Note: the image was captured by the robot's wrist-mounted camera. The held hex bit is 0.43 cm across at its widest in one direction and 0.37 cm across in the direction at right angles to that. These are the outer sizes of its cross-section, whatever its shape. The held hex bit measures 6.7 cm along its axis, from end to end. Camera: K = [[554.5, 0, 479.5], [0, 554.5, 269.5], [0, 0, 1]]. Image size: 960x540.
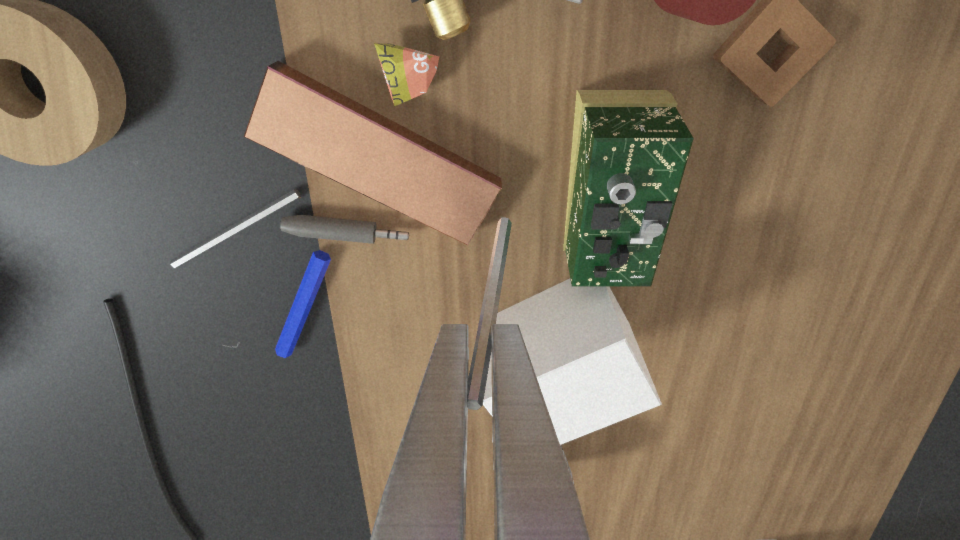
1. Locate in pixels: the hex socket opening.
(623, 194)

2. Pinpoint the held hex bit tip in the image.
(504, 222)

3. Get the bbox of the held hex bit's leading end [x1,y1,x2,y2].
[498, 216, 511, 227]

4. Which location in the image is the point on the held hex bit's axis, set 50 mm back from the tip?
(483, 347)

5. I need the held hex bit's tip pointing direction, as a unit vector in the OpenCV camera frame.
[0.14, -0.67, 0.73]

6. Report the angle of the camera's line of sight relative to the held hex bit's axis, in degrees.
38 degrees

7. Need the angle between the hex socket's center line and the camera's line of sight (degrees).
37 degrees

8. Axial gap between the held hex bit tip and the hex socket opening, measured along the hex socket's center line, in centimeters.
1.39 cm

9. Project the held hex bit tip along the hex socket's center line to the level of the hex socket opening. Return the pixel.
(503, 196)

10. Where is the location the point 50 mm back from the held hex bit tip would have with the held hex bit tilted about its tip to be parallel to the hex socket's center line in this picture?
(511, 347)

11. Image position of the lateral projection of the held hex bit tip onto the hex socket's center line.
(631, 220)

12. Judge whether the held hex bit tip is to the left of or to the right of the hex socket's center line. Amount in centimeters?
left, 3.77 cm

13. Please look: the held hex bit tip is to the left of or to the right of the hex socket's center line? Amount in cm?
left, 3.77 cm

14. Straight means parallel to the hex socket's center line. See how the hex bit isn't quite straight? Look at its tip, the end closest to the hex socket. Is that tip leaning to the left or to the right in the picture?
Right

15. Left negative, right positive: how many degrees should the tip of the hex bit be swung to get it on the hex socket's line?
-8°
